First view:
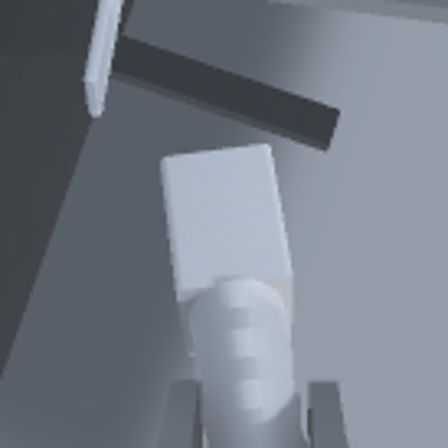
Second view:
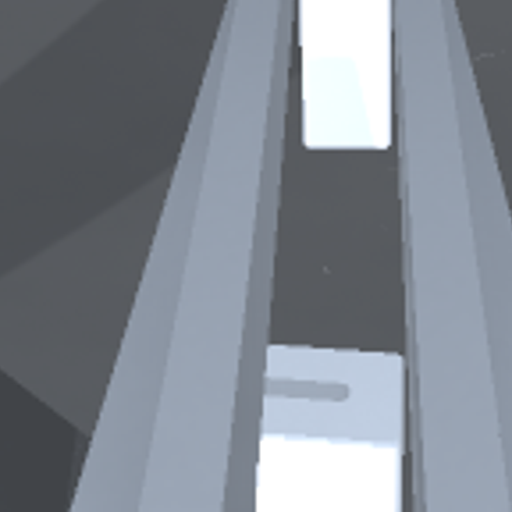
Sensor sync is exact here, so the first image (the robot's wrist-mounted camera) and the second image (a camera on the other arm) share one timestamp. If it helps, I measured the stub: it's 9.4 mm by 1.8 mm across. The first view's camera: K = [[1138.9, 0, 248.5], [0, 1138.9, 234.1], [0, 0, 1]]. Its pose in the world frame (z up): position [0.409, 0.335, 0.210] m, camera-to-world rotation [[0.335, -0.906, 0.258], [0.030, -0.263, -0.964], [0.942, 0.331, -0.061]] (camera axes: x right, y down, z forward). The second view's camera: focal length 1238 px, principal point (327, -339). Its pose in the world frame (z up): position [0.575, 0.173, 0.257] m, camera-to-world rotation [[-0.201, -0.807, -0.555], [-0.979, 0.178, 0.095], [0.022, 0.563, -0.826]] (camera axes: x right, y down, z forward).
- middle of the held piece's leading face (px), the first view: (218, 191)
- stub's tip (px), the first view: (92, 99)
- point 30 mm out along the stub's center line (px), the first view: (52, 308)
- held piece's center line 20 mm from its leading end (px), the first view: (240, 341)
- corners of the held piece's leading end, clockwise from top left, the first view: (158, 155), (270, 141), (270, 221), (173, 235)
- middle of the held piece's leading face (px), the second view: (299, 389)
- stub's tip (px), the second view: (347, 144)
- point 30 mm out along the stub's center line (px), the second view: (351, 346)
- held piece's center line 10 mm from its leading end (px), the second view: (298, 480)
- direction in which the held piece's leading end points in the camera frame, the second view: [0.01, -0.99, -0.13]
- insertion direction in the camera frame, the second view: [-0.02, -0.93, -0.36]
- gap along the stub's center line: 14.0 mm
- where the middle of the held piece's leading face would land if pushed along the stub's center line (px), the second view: (295, 283)
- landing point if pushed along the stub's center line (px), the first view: (230, 95)
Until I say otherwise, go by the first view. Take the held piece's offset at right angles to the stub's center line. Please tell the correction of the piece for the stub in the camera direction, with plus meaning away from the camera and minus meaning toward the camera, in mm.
+6.7 mm
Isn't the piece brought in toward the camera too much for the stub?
Yes
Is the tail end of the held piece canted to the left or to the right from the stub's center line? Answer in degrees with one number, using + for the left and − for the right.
-13
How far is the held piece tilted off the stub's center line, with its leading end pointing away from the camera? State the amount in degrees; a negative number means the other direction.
+3
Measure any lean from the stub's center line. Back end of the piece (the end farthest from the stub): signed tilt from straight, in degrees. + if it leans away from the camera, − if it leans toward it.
-3°
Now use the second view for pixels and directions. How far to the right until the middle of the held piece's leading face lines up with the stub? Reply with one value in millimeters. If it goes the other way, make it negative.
+5.7
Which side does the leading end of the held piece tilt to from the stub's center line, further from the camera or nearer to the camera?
further
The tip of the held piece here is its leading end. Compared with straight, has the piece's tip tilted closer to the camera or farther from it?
Farther from the camera.
